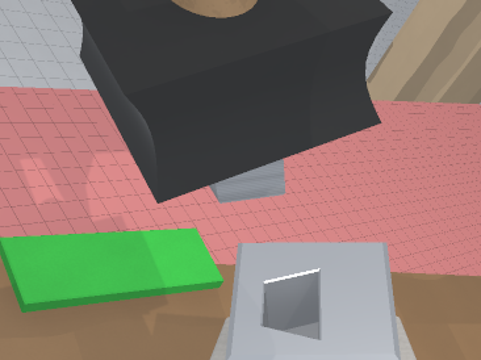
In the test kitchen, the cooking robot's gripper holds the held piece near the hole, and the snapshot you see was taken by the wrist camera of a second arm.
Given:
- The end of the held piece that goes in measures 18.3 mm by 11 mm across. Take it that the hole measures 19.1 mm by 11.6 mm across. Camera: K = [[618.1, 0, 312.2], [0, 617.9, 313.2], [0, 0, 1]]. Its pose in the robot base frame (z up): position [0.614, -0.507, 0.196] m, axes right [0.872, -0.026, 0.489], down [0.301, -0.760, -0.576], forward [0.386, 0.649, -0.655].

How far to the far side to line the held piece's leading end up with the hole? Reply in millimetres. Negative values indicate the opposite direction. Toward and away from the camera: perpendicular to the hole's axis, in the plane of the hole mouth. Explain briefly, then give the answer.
Leading end at [235, 174], hole at [291, 302]
Gap along the axis ≈ 28.9 mm
Pushed straight in, it lands at [248, 285]
Its miss has a component of 21.1 px to the far side
Scale that way ≈ 3.49 px/mm
Offset = 21.1 / 3.49 = 6.0 mm
So: -6.0
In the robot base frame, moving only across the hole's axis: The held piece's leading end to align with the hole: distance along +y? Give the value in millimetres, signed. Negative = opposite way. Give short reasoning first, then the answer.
Move right ≈ 8.7 mm, along [0.87, 0.08, 0.49]
Move to the far side ≈ -6.1 mm, along [-0.07, 1.00, -0.04]
y: 8.7 × 0.08 + -6.1 × 1.0 = -5.4 mm
So: -5.4
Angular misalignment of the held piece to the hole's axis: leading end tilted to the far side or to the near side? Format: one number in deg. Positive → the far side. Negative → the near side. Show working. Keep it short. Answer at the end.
If it were straight, the held piece would be seen about 54° from end-on
It's seen about 48° from end-on
Its back end leans 54 - 48 = 6° to the near side, so its leading end points to the far side
So: 6
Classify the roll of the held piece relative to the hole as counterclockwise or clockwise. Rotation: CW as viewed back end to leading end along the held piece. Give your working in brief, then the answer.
Across its leading end, its midline runs from [208, 183] to [262, 164]
Matched to the hole, that would run from [206, 174] to [264, 173]
So it's rolled about 27° counterclockwise
So: Counterclockwise
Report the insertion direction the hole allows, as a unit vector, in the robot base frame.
[0.49, 0.00, -0.87]
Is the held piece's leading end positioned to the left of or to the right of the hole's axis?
Left
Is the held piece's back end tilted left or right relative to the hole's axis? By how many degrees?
1° left
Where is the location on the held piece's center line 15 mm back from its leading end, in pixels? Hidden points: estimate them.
[224, 103]
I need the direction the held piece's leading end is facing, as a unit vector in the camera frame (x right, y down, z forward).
[0.01, 0.56, 0.83]
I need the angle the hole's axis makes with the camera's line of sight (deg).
42
